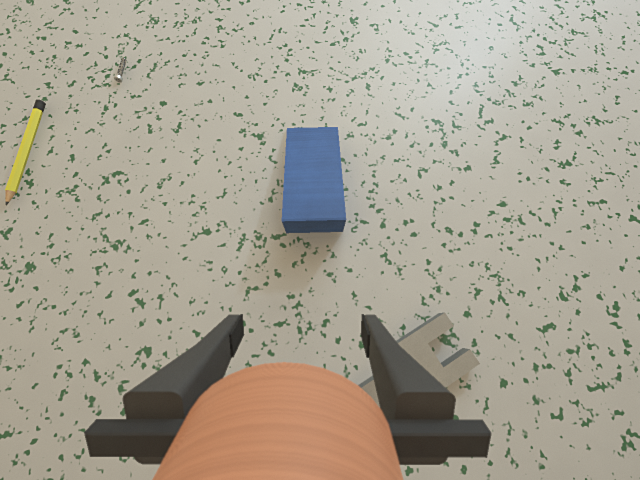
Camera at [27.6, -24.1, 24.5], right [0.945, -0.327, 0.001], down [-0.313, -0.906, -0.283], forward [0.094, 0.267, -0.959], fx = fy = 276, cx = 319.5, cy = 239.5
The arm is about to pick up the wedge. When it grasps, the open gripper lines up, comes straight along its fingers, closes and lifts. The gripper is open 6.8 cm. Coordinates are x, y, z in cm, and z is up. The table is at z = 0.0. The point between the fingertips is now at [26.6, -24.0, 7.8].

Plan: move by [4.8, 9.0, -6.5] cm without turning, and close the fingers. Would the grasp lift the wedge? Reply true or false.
false
